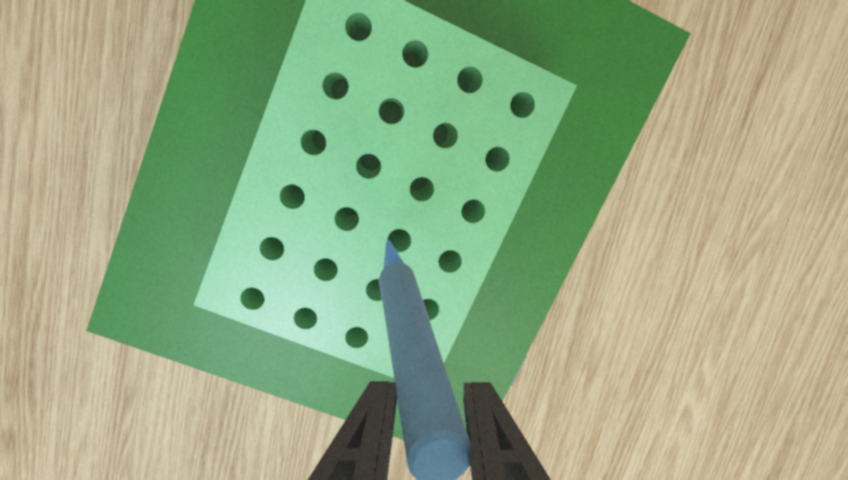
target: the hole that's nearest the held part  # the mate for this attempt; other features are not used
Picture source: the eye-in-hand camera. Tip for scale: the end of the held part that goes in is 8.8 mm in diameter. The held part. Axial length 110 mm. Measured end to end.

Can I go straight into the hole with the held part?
No. Swing the held part's back end 4° left and 5° up in the image, pivoting on its tip. Move the held part 4.2 mm right and 1.6 mm down in the image. Then slide it straight in.
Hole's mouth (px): (399, 240)
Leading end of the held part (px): (388, 242)
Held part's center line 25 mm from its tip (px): (394, 268)
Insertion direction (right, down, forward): [-0.07, -0.23, 0.97]
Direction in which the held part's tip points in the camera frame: [-0.14, -0.32, 0.94]
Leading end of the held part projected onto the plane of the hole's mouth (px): (388, 236)
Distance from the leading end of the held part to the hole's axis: 4.5 mm
